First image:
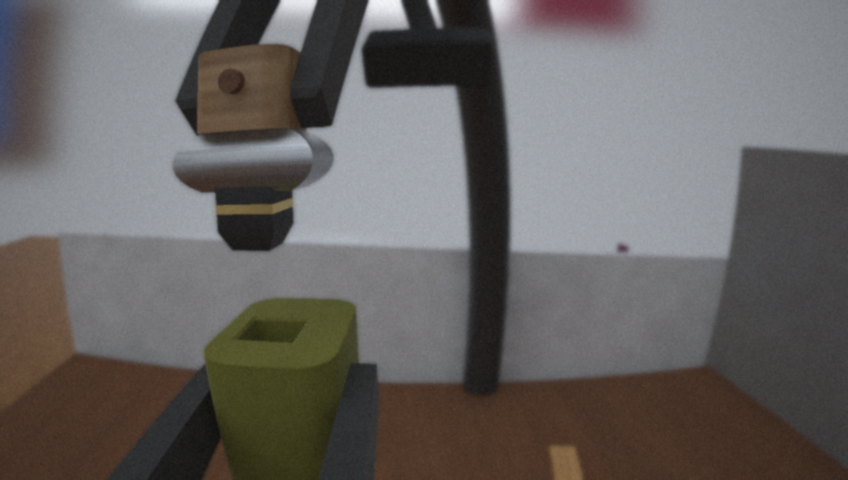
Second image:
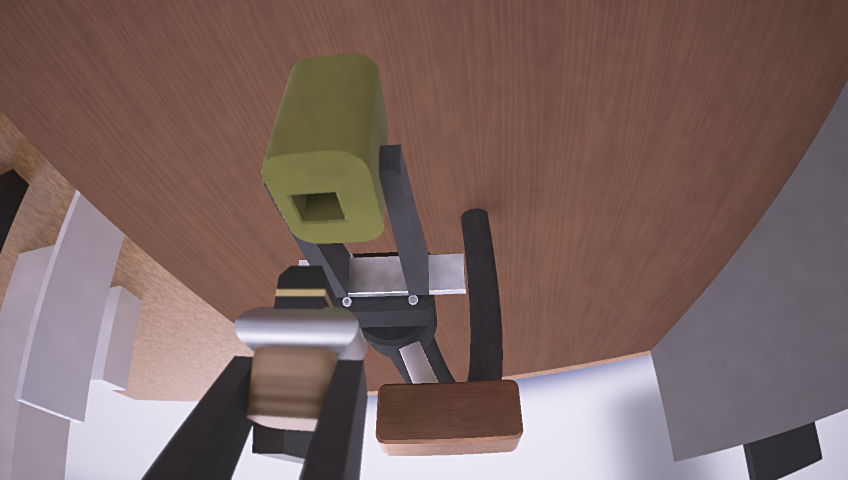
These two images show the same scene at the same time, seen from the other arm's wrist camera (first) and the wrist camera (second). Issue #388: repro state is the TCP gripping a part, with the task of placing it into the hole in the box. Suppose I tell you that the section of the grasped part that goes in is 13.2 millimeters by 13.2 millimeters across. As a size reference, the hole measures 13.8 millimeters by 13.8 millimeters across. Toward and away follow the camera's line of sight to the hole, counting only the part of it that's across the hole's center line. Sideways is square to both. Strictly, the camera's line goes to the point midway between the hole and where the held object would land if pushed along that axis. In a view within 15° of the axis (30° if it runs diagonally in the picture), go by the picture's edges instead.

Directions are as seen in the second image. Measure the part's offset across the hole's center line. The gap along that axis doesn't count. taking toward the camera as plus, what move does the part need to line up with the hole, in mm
+2 mm
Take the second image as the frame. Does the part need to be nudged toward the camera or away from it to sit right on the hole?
Toward it
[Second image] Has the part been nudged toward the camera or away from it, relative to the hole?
Away from it
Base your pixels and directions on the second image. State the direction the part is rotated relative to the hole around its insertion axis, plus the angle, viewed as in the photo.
clockwise, 2.5°
